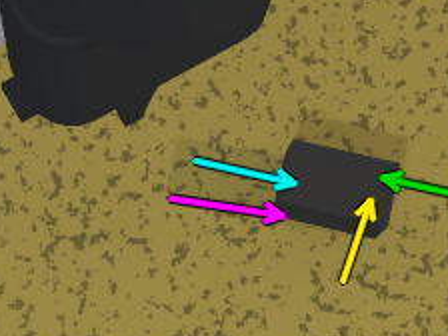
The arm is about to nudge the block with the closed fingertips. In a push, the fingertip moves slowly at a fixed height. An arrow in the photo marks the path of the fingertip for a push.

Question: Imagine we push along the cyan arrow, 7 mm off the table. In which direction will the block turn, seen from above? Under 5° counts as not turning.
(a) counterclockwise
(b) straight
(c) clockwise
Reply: b
